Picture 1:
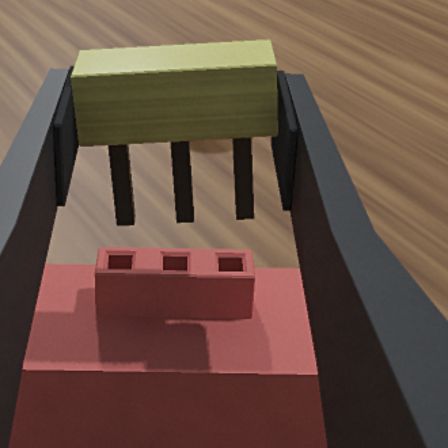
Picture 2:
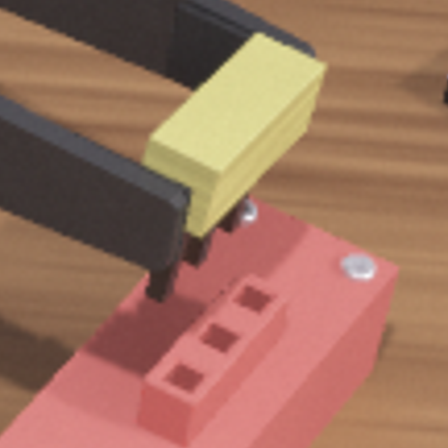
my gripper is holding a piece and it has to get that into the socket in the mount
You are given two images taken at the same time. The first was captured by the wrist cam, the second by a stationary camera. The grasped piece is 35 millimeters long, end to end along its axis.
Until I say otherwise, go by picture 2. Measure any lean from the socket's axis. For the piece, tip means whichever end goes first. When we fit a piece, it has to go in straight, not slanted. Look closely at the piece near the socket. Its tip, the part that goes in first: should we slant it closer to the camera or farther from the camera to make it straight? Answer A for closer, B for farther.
B
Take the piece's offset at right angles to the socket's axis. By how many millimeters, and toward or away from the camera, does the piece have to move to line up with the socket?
0.8 mm toward the camera.
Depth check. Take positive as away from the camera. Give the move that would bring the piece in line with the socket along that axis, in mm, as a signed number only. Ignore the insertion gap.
-0.8
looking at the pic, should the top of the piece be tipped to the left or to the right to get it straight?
left
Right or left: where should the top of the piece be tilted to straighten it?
left
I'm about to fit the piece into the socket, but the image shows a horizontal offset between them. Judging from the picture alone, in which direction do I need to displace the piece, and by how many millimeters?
Right, 7.0 mm.
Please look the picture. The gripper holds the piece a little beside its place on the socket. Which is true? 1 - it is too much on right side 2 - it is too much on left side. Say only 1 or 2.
2
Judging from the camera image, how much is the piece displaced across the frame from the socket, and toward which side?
7.0 mm toward the left
